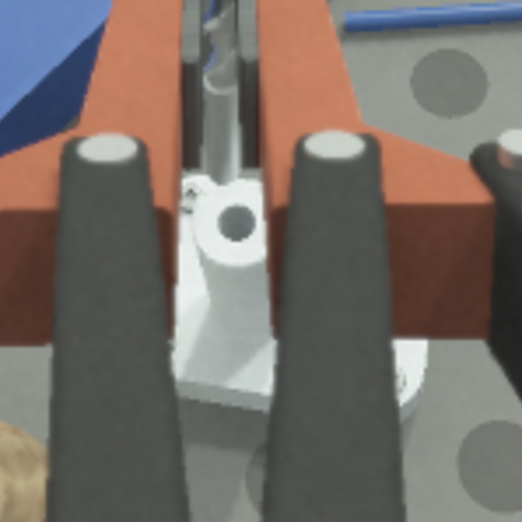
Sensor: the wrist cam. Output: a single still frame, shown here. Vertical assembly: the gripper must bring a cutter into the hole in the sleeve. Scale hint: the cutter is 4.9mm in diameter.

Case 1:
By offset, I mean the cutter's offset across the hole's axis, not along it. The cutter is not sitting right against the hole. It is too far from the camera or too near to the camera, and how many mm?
Too far from the camera, by 3 mm.
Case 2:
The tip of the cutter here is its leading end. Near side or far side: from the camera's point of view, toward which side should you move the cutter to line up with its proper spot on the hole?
Near side
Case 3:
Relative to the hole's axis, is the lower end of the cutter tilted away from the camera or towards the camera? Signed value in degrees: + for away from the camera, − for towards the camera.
-1
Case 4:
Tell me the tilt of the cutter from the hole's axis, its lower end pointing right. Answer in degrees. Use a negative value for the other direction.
-5
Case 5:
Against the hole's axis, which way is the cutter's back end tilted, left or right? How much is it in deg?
5 degrees right
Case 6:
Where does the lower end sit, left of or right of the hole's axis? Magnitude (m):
0.001 m left
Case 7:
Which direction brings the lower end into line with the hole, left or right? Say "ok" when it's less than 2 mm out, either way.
ok
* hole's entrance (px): (236,222)
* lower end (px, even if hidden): (222,171)
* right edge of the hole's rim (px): (256,218)
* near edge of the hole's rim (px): (240,241)
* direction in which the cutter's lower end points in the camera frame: [0.00, 0.57, 0.82]
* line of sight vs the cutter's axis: 25 degrees
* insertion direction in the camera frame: [0.07, 0.55, 0.83]
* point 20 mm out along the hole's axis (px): (226,171)
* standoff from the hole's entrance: 0.013 m
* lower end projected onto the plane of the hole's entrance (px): (229,204)
